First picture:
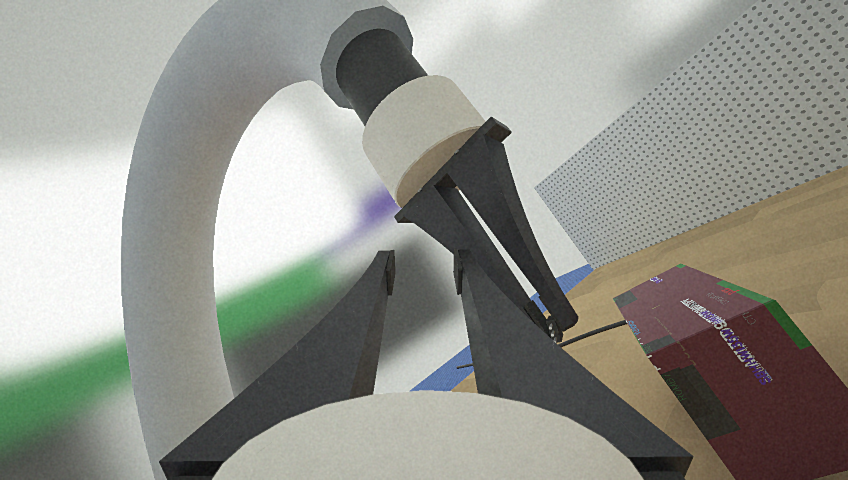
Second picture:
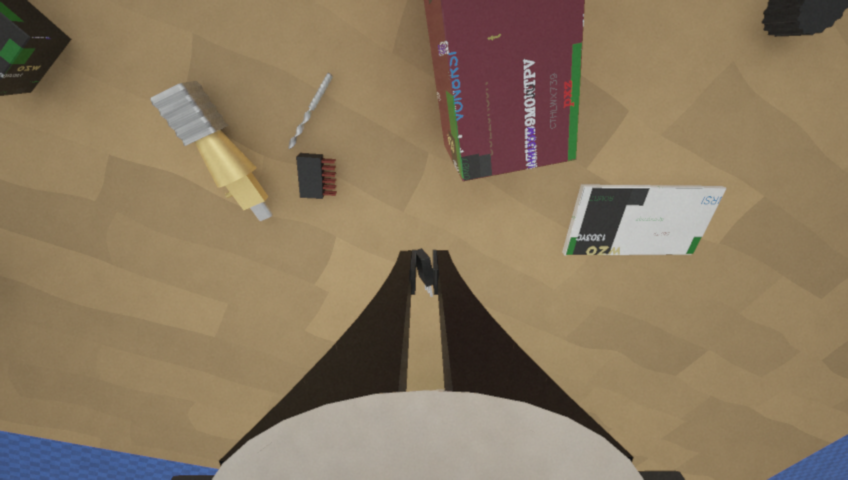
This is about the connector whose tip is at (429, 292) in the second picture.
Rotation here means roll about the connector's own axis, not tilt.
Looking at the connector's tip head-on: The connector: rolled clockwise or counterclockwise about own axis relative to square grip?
Clockwise
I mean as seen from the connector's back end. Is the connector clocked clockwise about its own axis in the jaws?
No
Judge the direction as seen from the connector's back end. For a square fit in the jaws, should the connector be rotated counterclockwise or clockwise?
Clockwise
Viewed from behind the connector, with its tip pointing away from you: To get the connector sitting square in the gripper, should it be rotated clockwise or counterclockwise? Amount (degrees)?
Clockwise, 20°
